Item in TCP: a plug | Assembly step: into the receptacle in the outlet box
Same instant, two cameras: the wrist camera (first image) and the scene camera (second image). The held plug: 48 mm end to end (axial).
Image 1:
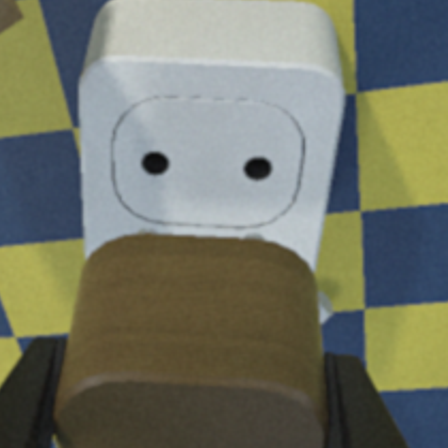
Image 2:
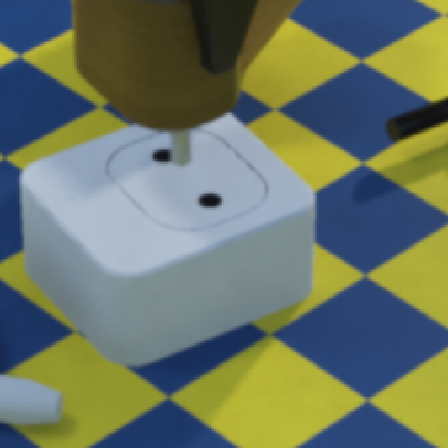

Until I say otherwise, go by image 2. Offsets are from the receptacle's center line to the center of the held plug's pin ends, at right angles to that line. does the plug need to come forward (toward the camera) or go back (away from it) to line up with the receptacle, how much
back, 3.3 mm

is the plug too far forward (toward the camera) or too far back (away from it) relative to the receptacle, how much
too far forward, 3.3 mm

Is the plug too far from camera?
No

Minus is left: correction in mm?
6.1 mm

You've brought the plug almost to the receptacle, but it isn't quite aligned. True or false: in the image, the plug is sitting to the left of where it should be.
True

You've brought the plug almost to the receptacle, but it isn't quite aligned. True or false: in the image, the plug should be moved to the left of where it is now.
False
